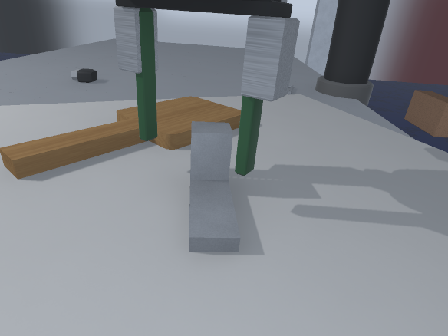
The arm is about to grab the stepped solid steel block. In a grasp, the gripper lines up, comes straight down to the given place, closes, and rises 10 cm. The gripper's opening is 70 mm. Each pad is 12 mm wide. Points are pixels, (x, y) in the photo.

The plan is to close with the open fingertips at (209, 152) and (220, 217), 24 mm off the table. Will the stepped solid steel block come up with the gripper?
No
